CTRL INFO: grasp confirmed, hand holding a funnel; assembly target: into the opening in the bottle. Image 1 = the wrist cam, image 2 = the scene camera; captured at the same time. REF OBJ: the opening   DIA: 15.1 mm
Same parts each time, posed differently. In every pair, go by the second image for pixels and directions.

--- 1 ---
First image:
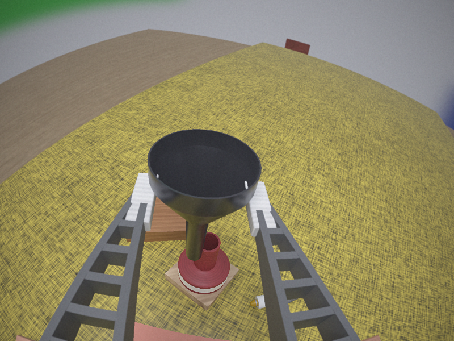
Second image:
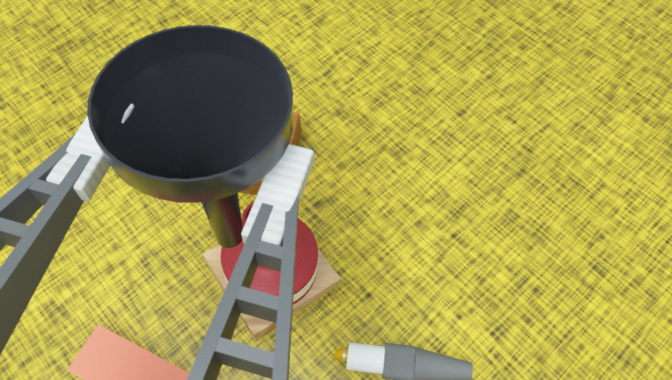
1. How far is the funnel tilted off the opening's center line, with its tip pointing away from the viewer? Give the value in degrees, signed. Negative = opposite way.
0
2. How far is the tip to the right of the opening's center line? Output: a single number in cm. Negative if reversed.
-1.45
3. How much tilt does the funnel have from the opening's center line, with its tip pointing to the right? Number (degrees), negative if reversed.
0
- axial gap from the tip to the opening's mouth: 0.02 cm

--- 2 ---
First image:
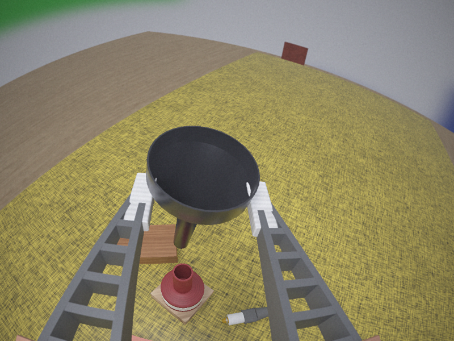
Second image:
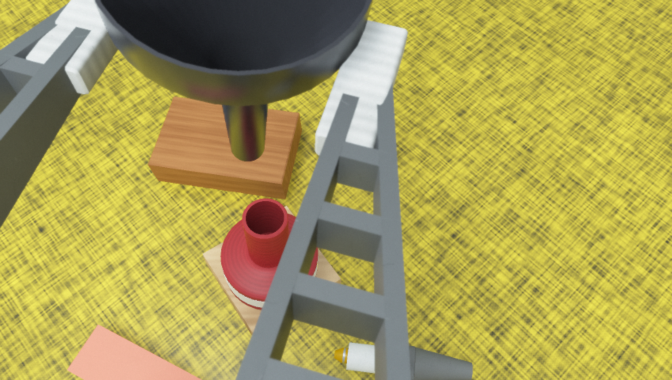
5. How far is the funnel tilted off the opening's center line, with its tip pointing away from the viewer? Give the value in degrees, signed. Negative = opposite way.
10
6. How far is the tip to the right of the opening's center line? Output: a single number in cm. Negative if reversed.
-0.24
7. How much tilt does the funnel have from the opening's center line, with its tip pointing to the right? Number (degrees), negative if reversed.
-2
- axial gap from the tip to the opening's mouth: 4.89 cm

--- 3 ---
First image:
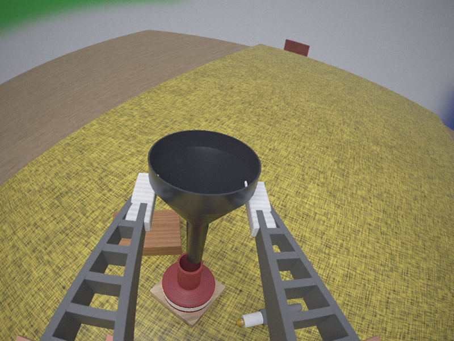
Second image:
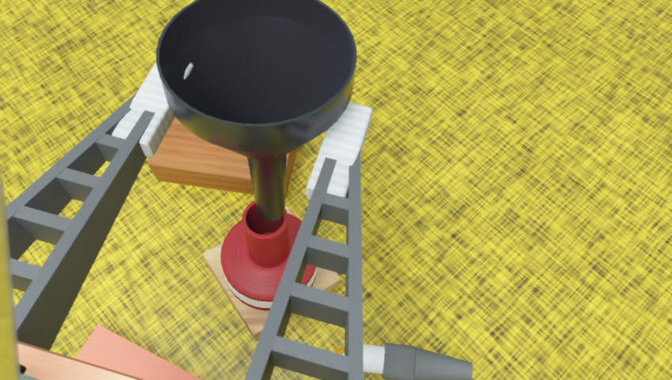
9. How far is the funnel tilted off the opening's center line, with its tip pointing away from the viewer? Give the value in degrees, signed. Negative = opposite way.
-2
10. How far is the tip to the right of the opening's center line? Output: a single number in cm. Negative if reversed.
0.28
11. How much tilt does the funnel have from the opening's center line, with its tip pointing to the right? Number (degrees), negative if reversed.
-1
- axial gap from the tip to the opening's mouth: 0.59 cm

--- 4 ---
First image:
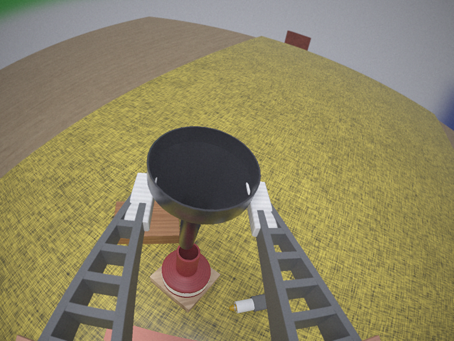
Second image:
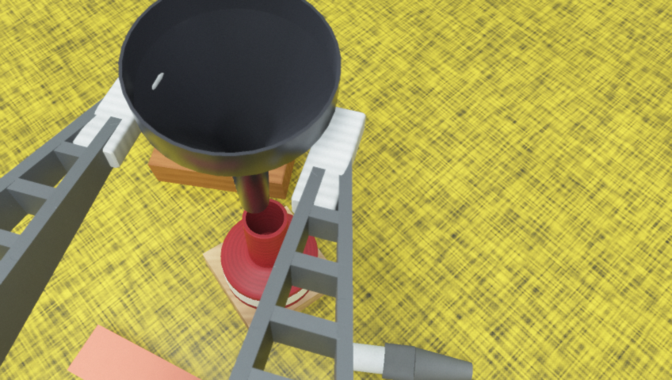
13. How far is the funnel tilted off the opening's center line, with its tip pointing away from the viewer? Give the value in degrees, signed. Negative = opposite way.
6
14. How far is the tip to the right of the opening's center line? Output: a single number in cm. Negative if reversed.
-0.28
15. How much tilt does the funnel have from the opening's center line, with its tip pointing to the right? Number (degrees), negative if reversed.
0
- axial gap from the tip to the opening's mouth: 1.47 cm

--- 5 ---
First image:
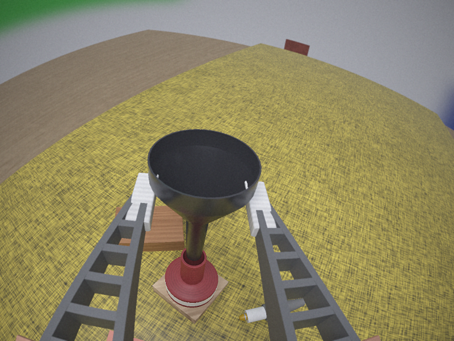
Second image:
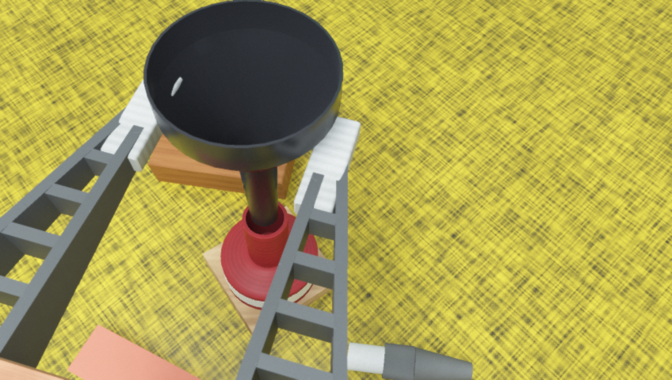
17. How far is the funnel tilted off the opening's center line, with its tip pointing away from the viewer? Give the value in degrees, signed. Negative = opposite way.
0
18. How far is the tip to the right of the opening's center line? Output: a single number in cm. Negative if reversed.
0.00
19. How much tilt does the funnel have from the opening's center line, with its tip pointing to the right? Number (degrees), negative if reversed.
0
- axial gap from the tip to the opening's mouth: 0.28 cm
